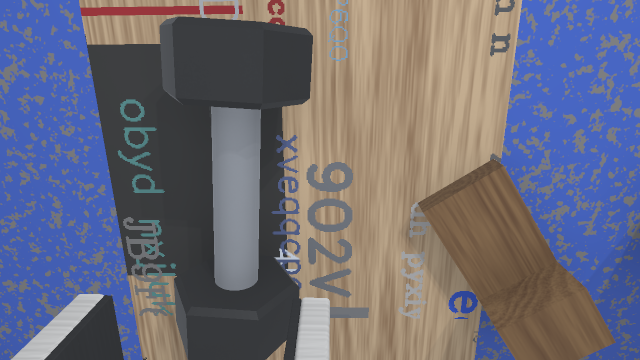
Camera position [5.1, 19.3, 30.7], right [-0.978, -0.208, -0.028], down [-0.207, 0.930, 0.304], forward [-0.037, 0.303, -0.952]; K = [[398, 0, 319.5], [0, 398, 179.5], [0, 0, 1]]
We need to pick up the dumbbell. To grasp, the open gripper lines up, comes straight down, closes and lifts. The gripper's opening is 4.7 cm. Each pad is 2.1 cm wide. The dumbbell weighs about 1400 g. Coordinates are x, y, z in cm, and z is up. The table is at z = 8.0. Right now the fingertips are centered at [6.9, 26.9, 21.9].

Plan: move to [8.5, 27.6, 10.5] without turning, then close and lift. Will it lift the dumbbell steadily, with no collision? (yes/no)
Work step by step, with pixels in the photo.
Open fingertips: [195, 195] and [280, 196]
Their height above the table: 2.5 cm
Way in: clear.
The fingers overlap it by 1.8 cm from their tips.
Width at the pads: 2.5 cm
Once gripped, the pads press on it head-on.
Weight: about 1400 g
Center of mass: [236, 195], 0.3 cm horizontally from the middle of where it's gripped
The pads can hold that.
Answer: yes

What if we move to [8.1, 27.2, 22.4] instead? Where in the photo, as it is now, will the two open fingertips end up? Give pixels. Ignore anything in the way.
[61, 341] and [242, 345]

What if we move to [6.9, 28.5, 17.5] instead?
[174, 287] and [296, 289]

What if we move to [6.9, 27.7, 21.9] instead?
[117, 353] and [287, 356]

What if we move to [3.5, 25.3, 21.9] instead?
[251, 304] and [433, 307]

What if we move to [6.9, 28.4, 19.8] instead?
[149, 322] and [291, 324]

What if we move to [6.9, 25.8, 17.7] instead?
[180, 226] and [310, 228]
